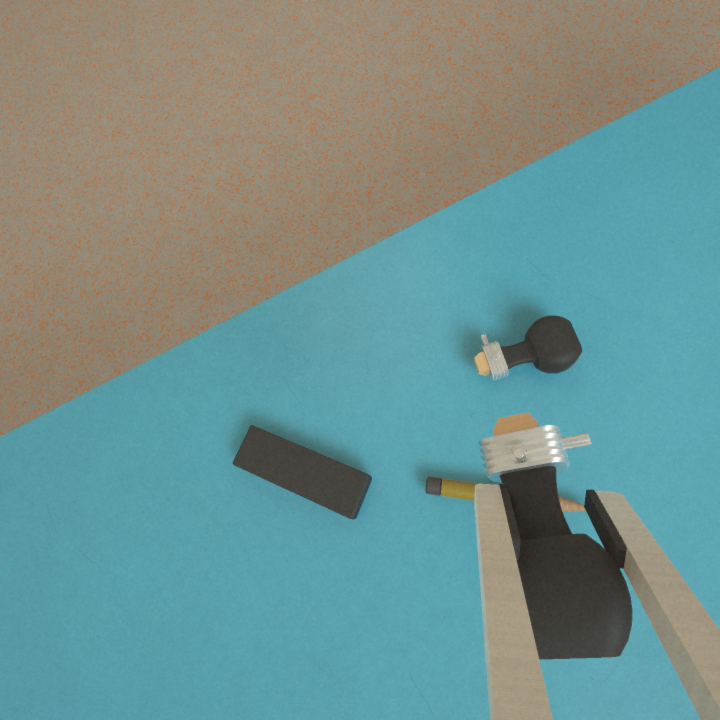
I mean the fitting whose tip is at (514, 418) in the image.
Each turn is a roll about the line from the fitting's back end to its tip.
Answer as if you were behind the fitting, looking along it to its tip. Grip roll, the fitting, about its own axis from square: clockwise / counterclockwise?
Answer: Counterclockwise

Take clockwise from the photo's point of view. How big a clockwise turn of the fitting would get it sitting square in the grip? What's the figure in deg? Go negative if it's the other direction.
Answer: 19.8

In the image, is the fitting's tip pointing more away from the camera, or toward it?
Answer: Away

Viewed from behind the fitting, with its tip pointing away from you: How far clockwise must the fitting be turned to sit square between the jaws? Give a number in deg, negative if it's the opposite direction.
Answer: 19.8

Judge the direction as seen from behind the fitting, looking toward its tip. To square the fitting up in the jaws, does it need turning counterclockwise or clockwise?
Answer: Clockwise
